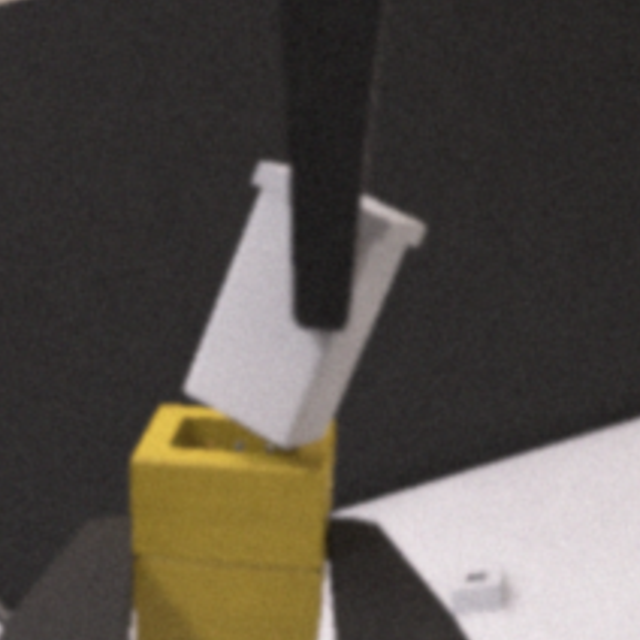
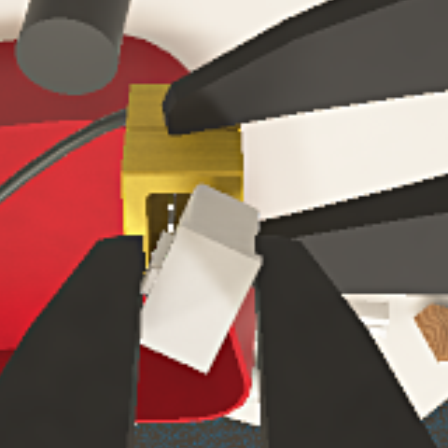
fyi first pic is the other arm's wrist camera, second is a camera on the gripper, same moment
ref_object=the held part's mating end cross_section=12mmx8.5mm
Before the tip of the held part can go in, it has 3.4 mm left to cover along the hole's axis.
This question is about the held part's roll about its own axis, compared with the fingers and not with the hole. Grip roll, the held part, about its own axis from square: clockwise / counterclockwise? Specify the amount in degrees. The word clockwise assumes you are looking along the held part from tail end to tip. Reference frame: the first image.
24.0° clockwise
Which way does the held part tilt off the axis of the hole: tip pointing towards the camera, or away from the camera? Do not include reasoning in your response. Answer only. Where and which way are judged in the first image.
Towards
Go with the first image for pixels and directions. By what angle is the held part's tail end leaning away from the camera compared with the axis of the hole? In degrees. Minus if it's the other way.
+2.7
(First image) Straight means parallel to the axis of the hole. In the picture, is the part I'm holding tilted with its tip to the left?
Yes
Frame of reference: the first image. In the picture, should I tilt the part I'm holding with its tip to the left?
No
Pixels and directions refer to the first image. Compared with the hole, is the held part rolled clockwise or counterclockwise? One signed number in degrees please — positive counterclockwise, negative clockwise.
-23.3
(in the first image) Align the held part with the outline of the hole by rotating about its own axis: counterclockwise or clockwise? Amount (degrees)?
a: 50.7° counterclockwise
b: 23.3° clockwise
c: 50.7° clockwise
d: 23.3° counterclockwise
d
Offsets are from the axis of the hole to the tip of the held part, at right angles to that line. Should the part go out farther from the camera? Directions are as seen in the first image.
Yes
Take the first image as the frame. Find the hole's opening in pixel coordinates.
(238, 435)
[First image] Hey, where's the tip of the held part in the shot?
(253, 416)
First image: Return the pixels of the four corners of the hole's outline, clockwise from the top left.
(183, 415), (305, 423), (298, 457), (167, 448)
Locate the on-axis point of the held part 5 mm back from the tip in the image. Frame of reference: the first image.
(273, 368)
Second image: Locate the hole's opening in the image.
(183, 234)
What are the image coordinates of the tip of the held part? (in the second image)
(209, 239)
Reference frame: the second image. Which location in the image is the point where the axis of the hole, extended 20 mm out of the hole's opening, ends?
(180, 339)
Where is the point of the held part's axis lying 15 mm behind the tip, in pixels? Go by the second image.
(199, 277)
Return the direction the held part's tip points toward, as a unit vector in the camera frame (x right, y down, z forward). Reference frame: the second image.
[0.13, -0.32, 0.94]
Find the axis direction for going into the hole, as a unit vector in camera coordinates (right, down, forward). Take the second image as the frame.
[0.04, -0.61, 0.79]
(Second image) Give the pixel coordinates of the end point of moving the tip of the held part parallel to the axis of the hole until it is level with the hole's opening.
(209, 223)
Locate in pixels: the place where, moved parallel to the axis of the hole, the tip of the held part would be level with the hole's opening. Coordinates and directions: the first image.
(252, 449)
